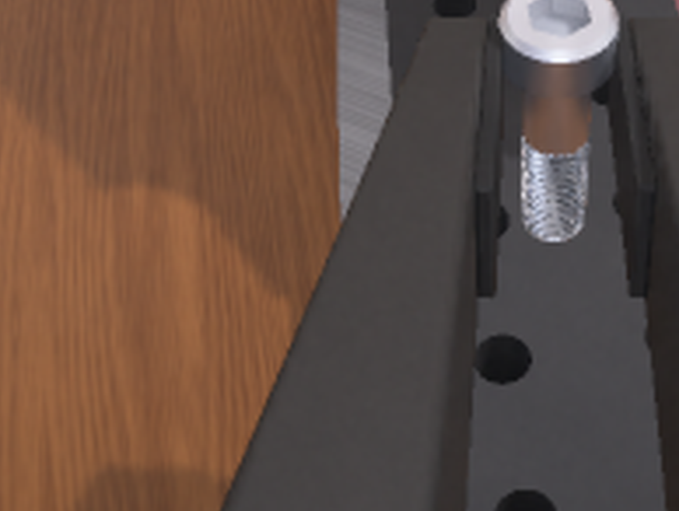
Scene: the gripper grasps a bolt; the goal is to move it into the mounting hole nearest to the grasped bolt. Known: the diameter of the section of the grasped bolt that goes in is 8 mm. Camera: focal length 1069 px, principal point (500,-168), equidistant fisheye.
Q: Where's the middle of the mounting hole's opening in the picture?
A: (502,359)
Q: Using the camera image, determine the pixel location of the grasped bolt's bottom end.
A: (553,218)
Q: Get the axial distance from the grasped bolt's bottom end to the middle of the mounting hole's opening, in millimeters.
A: 33.1 mm
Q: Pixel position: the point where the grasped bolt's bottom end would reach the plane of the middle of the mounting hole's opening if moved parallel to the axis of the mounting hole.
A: (549,337)
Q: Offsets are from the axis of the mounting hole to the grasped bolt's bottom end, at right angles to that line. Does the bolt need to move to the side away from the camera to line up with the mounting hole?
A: No
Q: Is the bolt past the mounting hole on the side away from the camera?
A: Yes
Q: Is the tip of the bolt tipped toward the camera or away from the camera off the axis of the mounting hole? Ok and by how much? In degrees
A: toward, 1°
